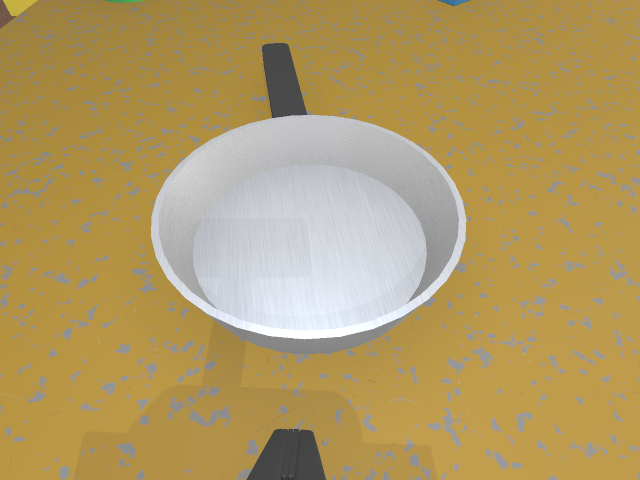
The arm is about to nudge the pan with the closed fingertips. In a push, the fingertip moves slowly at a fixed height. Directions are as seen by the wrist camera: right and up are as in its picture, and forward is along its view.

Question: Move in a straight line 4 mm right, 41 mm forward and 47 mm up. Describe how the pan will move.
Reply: It slides along with almost no turn.
